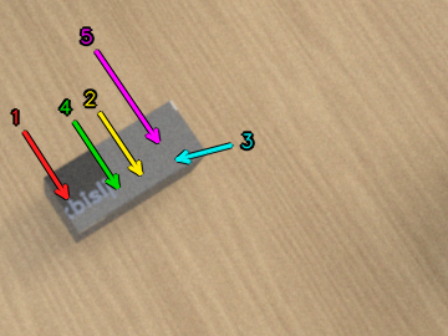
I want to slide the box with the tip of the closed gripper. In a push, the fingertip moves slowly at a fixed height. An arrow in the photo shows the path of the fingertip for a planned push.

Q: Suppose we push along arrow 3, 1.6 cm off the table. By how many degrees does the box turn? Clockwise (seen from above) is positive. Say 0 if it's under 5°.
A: 0
